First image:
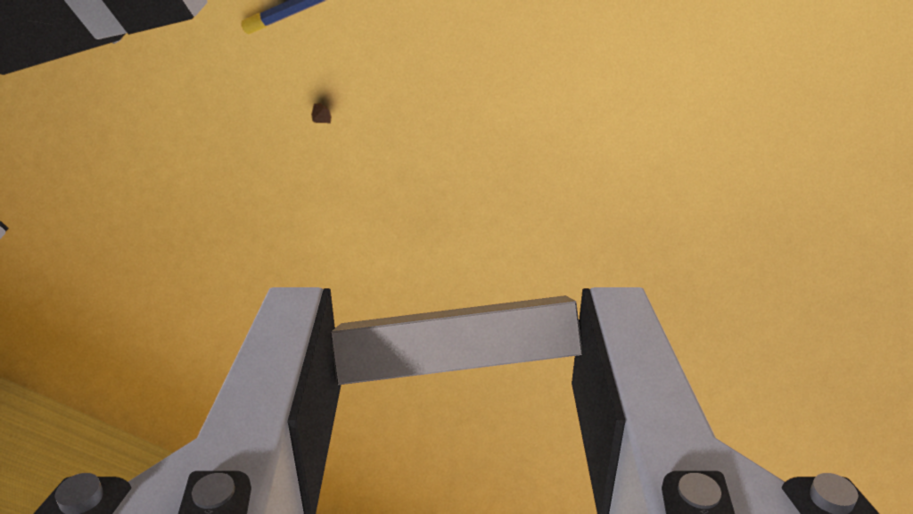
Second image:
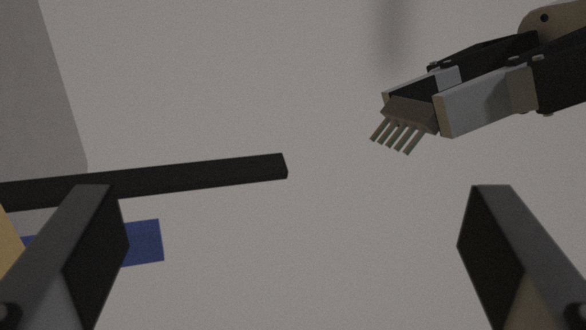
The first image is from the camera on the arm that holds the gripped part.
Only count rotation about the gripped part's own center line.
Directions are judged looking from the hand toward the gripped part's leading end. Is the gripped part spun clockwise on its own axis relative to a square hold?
No

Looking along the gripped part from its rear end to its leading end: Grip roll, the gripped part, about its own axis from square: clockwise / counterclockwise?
Counterclockwise
